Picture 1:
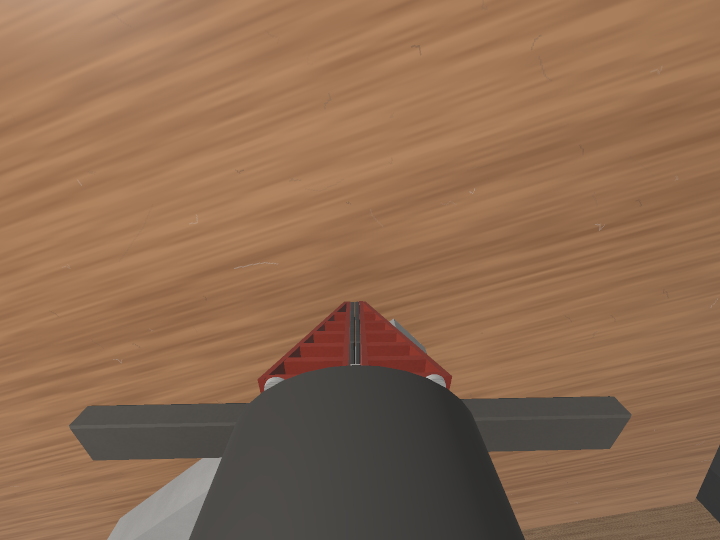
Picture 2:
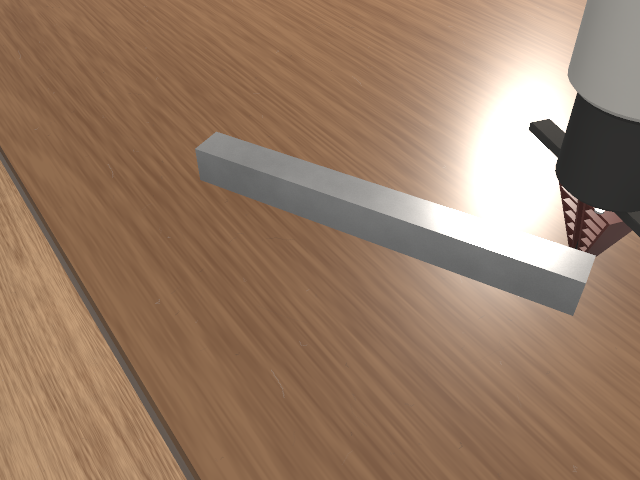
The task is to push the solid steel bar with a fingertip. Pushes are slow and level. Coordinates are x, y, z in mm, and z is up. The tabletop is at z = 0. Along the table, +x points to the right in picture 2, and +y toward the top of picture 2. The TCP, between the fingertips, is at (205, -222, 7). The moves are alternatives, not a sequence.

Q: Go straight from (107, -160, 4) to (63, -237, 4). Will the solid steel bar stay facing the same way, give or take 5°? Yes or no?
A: No

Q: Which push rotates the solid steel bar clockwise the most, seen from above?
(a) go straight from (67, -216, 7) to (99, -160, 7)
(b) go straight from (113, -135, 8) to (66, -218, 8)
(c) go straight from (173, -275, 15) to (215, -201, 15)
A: (a)

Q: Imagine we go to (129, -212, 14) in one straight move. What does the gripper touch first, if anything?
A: The solid steel bar

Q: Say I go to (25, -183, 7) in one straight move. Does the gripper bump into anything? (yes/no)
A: yes

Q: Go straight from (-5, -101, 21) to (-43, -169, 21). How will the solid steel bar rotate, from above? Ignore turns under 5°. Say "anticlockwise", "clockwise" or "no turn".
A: anticlockwise
